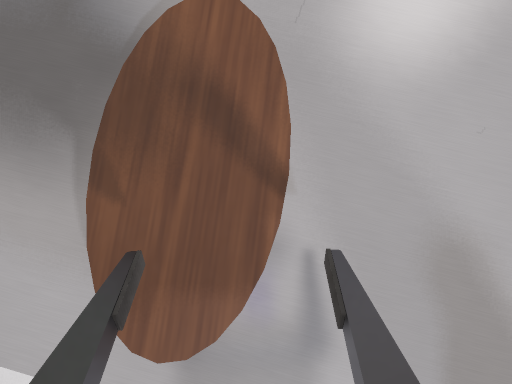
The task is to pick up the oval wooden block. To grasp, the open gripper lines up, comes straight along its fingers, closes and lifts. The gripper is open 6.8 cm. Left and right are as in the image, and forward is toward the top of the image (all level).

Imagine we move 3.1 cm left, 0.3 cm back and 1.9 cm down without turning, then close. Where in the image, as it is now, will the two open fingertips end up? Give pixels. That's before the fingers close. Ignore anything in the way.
(86, 262) and (244, 261)

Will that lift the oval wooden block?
No

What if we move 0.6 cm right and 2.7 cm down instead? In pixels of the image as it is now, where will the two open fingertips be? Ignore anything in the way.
(176, 255) and (327, 254)

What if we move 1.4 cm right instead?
(181, 257) and (362, 255)

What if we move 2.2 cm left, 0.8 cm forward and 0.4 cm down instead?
(93, 235) and (266, 233)
